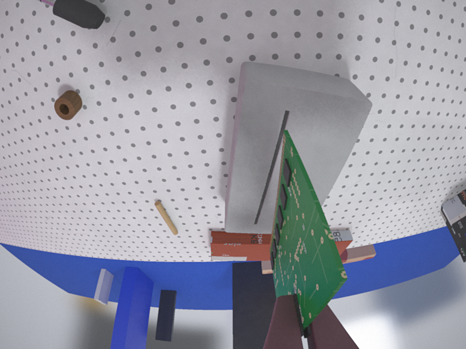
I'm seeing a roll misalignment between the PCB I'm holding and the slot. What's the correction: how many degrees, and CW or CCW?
7° CW
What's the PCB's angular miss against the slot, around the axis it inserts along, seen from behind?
7 degrees counterclockwise
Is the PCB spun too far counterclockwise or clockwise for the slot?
Counterclockwise
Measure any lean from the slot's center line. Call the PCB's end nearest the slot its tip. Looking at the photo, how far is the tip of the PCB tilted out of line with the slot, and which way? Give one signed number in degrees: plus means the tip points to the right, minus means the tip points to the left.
-3°
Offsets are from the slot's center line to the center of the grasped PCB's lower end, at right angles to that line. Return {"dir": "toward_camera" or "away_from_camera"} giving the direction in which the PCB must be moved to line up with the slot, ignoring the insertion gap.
{"dir": "toward_camera"}
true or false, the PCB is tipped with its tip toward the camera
false
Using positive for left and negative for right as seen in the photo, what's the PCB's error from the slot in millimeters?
-2.7 mm
